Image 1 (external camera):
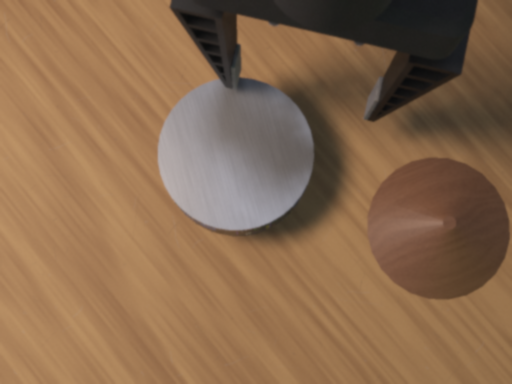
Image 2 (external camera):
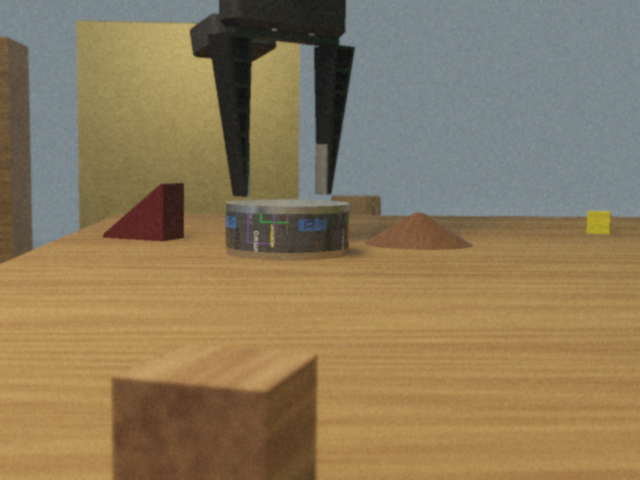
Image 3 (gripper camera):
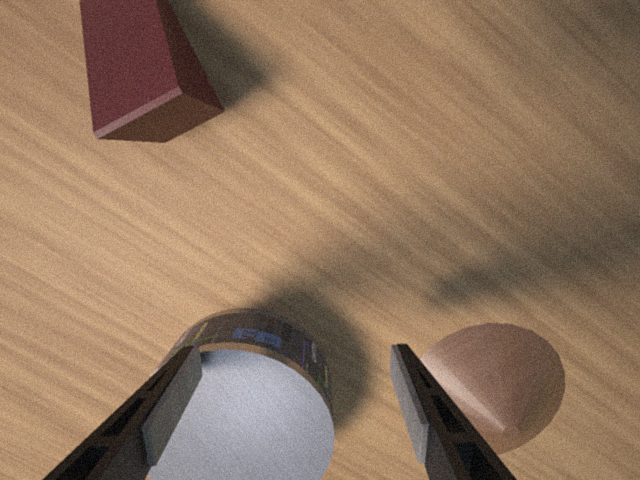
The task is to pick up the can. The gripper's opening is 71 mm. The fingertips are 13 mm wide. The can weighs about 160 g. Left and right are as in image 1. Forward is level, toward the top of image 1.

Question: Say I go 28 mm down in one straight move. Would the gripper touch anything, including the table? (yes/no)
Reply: yes
